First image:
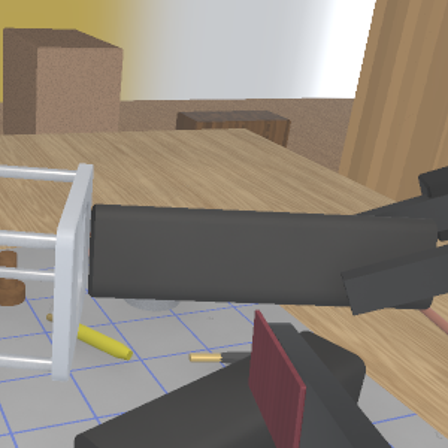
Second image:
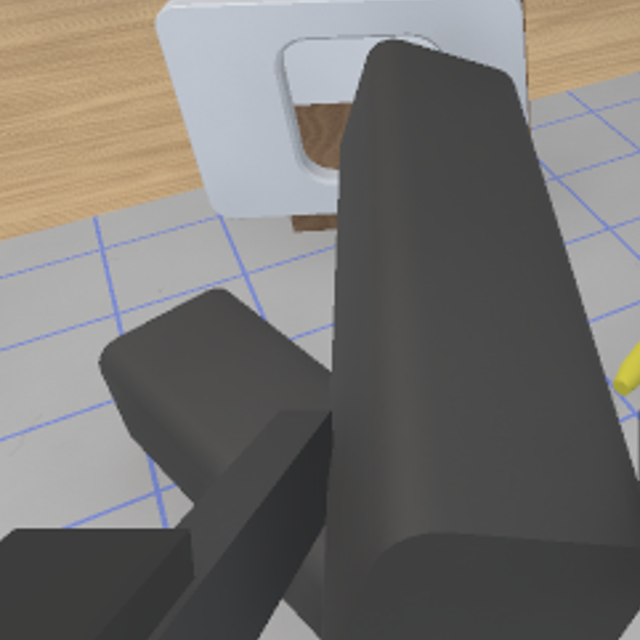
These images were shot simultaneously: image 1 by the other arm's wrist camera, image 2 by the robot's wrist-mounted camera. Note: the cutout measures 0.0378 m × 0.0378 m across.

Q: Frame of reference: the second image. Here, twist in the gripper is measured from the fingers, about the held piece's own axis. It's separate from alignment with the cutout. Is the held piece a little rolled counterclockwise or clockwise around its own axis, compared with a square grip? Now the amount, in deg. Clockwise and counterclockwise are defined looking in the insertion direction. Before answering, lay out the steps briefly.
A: Across its tip, its midline runs from (353, 100) to (498, 139)
Square in the fingers, that would run from (351, 128) to (502, 113)
So it's rolled about 24° clockwise
So: clockwise, 24°
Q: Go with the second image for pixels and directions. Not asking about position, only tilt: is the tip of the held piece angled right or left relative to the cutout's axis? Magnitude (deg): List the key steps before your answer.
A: Tip at (428, 120)
50 mm back along its center line: (443, 241)
If it were straight, that would be at (415, 243)
The difference has a component of 27.3 px right
At about 5.15 px/mm, that's 27.3 / 5.15 = 5.3 mm
Its tail end leans asin(5.3 / 50) = 6° that way, so its tip points left
So: left, 6°
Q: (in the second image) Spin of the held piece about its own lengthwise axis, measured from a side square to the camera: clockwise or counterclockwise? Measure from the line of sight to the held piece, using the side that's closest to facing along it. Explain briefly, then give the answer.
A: Across its tip, its midline runs from (353, 100) to (498, 139)
Square to the camera, that would run from (351, 128) to (502, 113)
So it's rolled about 24° clockwise
So: clockwise
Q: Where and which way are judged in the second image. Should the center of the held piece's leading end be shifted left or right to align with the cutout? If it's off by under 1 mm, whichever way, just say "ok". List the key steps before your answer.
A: Tip at (428, 120), cutout at (369, 112)
Gap along the axis ≈ 2.5 mm
Pushed straight in, it lands at (428, 115)
Its miss has a component of 59.0 px right
Scale that way ≈ 4.23 px/mm
Offset = 59.0 / 4.23 = 13.9 mm
So: left
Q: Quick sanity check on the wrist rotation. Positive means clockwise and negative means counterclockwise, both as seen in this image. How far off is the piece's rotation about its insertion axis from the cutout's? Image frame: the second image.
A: 24°
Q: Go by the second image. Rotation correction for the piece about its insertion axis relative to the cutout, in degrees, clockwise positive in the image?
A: -24
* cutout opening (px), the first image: (82, 260)
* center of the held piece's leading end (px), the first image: (91, 250)
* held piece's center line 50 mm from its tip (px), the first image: (214, 255)
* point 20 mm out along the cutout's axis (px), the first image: (134, 265)
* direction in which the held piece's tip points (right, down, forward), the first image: [-1.00, -0.04, -0.05]
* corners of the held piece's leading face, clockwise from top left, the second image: (374, 31), (523, 76), (474, 197), (333, 164)
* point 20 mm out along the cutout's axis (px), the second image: (360, 155)
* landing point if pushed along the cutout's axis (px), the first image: (85, 250)
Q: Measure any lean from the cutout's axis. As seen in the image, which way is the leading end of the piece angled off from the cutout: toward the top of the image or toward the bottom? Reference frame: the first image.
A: bottom
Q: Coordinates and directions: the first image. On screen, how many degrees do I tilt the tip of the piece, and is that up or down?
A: 2°, up
